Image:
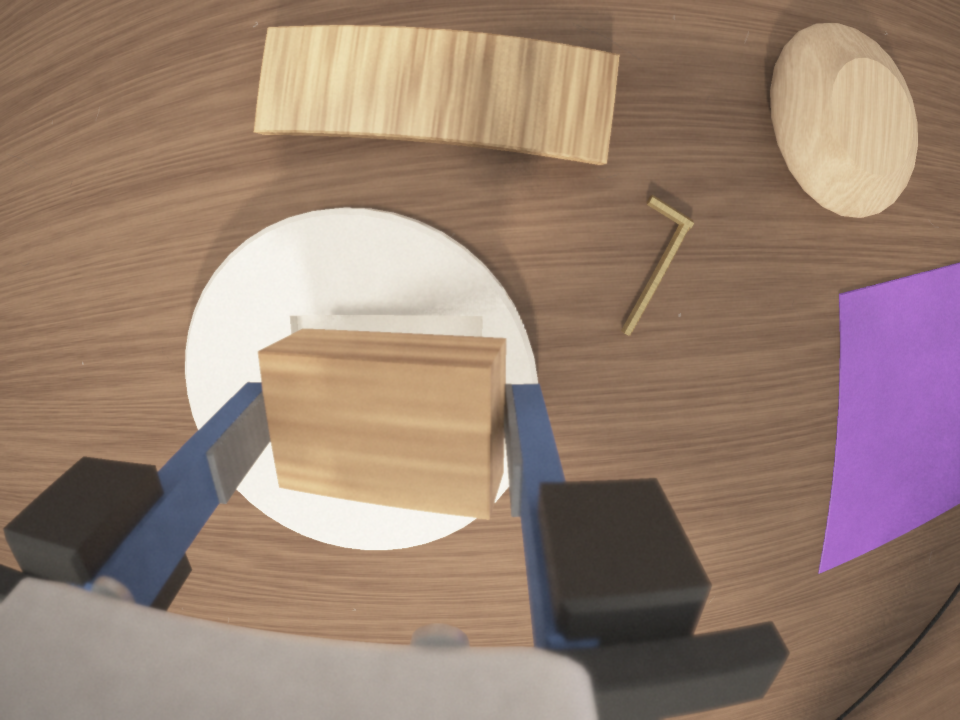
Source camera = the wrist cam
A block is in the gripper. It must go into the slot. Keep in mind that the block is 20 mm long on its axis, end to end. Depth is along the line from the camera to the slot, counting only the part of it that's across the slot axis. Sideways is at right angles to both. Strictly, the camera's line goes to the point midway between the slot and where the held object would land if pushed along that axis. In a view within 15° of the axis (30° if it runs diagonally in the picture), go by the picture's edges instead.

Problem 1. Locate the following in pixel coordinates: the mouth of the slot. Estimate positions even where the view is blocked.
(385, 379)
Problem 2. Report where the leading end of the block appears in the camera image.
(401, 400)
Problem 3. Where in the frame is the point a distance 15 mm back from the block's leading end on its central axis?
(378, 426)
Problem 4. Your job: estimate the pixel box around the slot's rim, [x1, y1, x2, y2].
[289, 315, 482, 440]
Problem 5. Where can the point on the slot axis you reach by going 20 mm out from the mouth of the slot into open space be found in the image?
(370, 409)
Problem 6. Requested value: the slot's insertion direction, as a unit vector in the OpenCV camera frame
[0.00, -0.30, 0.95]
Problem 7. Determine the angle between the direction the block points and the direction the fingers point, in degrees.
11°
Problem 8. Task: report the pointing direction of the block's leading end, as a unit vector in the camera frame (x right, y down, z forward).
[0.19, -0.28, 0.94]
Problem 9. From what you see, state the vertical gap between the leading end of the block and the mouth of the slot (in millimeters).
18 mm
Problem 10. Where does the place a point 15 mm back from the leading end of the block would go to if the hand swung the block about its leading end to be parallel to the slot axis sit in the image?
(391, 427)
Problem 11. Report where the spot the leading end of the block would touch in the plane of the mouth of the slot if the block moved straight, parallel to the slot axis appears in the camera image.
(411, 373)
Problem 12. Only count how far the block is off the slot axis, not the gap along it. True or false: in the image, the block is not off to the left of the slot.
True
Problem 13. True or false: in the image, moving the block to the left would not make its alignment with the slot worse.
True
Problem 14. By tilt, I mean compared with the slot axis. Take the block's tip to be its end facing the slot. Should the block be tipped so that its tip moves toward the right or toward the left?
Its tip should move toward the left.
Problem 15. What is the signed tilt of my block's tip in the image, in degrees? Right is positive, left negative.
10°
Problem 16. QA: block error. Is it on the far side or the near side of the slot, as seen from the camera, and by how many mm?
Near side, 5 mm
